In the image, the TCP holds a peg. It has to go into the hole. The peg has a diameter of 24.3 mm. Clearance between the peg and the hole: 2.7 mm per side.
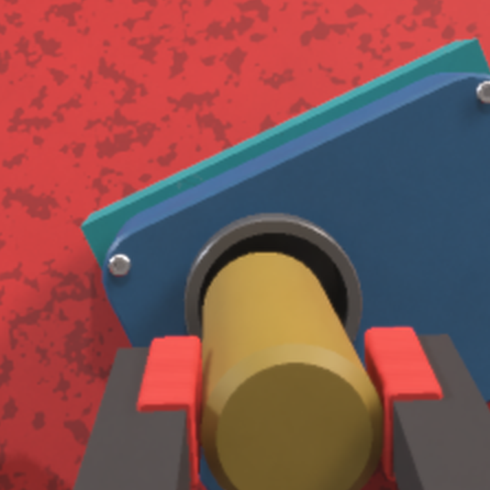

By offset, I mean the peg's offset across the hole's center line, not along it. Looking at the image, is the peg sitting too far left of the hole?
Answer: Yes
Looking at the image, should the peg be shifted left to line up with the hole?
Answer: No
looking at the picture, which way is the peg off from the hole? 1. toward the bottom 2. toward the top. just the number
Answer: 1
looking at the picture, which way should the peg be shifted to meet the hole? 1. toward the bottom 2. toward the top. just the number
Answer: 2
